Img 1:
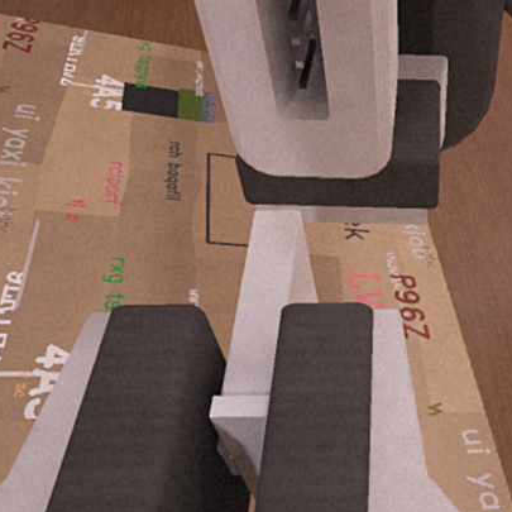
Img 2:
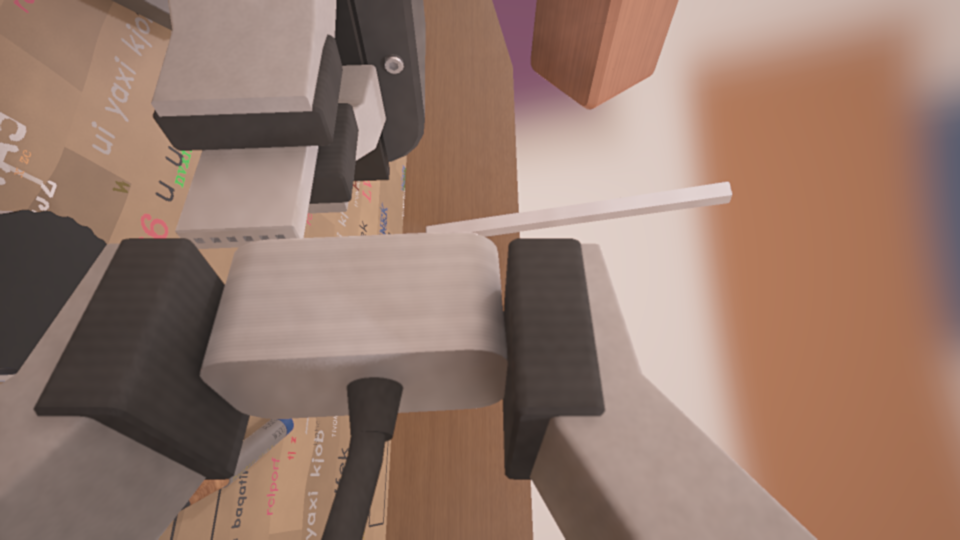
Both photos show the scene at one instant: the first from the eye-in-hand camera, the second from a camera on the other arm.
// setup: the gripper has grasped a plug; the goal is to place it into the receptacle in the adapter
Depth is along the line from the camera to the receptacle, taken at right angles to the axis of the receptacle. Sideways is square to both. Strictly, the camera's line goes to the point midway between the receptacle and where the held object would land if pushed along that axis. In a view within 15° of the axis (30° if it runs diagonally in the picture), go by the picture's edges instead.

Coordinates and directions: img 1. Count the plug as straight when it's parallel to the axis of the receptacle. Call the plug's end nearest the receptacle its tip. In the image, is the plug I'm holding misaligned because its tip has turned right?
No

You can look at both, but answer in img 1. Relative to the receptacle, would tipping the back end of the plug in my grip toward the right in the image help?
No

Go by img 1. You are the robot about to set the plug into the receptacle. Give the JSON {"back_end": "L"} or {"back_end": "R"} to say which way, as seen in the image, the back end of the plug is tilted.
{"back_end": "R"}

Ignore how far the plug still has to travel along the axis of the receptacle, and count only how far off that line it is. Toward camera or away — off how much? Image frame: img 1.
22.8 mm away from the camera.

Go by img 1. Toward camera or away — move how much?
22.8 mm toward the camera.

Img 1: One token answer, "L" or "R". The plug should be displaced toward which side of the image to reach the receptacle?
L
